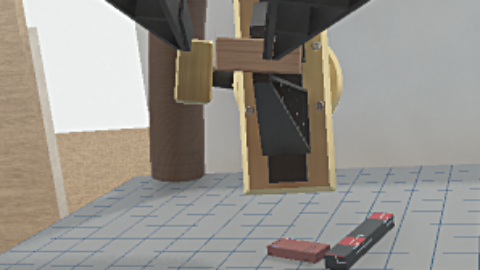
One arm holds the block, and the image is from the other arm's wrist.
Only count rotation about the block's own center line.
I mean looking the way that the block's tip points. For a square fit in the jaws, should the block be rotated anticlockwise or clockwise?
Clockwise
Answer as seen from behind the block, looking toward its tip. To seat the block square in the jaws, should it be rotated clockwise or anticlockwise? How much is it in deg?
6° clockwise
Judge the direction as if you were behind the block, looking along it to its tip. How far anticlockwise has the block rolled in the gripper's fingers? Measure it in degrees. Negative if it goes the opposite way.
6
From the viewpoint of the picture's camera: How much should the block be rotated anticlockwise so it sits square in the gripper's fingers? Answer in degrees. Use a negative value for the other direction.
6
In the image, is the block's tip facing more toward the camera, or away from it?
Toward
